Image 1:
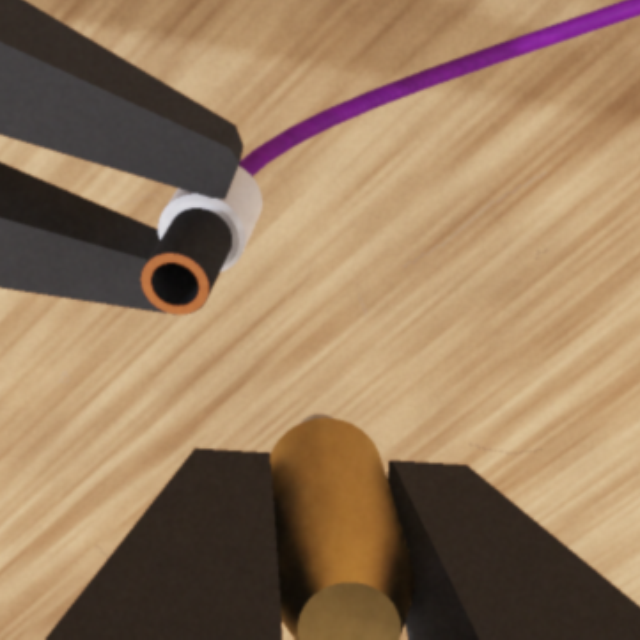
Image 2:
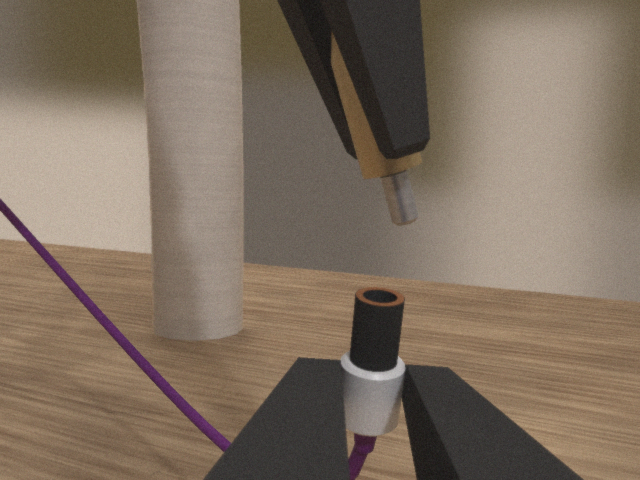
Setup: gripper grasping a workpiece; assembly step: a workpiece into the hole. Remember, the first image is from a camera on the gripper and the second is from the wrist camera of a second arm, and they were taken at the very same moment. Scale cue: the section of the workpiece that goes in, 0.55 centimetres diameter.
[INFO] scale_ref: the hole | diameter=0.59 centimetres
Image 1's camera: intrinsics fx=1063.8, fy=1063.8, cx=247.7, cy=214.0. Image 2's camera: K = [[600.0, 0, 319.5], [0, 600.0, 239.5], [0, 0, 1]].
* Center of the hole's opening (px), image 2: (379, 296)
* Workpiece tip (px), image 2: (406, 222)
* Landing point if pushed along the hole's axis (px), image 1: (328, 396)
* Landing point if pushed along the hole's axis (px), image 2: (402, 257)
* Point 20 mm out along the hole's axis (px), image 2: (392, 179)
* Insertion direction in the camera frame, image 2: [-0.07, 0.95, 0.29]
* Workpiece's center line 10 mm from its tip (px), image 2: (393, 174)
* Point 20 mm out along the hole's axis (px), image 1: (121, 383)
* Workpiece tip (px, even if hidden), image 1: (318, 434)
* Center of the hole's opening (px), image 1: (174, 284)

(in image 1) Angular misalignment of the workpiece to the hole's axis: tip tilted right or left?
Left

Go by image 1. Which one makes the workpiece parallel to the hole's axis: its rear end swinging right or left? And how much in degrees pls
Left, 5°
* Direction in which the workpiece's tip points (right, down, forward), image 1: [0.01, -0.16, 0.99]
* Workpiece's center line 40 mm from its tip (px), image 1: (348, 625)
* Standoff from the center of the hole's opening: 7 mm
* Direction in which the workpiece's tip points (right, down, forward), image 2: [0.28, 0.94, 0.20]

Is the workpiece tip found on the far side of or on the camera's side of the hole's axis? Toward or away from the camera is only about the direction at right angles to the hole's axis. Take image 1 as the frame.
Far side

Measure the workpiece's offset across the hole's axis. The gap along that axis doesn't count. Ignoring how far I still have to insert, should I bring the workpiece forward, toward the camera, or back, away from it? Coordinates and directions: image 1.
I should bring it forward.

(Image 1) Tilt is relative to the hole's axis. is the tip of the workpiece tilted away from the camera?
yes

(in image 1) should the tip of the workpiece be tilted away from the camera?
no

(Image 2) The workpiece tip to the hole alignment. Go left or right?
Left

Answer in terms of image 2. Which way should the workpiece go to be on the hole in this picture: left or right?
left
